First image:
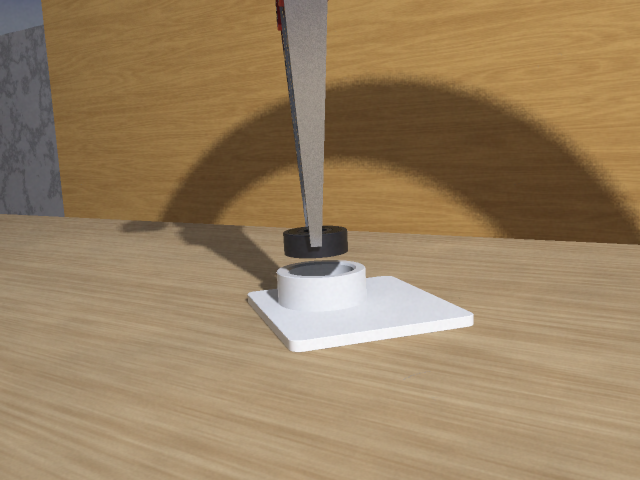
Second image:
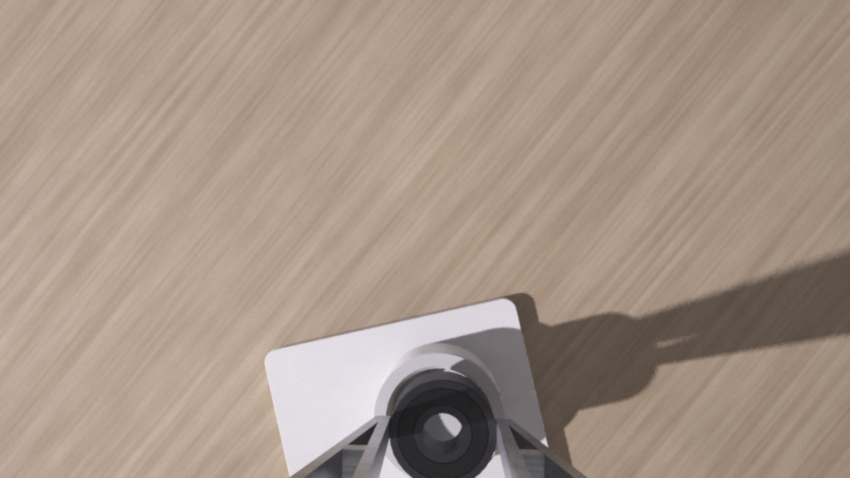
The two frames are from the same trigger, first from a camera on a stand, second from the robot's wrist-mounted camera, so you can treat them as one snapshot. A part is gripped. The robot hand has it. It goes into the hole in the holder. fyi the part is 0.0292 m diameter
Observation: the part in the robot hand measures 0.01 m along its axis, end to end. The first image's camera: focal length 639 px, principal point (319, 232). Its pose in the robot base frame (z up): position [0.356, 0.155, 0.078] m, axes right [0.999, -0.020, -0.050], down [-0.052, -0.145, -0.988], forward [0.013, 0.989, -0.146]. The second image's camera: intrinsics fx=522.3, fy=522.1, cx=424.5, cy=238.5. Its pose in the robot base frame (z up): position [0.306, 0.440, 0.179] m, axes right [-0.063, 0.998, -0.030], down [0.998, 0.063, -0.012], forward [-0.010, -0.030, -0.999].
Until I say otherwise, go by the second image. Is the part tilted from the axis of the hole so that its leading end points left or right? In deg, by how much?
0°
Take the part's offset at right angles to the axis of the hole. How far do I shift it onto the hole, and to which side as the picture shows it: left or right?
1.3 mm to the left
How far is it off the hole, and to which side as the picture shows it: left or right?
1.3 mm to the right
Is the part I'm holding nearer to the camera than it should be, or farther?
It's nearer than it should be.
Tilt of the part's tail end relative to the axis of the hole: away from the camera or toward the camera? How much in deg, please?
0°
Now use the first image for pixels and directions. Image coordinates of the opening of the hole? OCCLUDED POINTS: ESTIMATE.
(320, 268)
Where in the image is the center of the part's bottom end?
(316, 252)
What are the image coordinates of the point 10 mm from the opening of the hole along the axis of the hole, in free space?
(319, 246)
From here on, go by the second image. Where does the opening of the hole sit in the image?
(438, 418)
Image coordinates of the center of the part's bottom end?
(442, 421)
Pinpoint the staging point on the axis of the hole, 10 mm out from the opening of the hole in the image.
(438, 430)
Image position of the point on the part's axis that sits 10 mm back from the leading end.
(442, 433)
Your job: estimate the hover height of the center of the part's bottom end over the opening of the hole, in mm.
7.5 mm
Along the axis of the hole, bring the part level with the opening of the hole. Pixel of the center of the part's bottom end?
(442, 413)
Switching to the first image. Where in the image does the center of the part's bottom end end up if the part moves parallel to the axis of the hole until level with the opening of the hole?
(317, 268)
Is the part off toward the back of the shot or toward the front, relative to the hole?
Toward the back
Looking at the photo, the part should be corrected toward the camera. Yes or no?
Yes
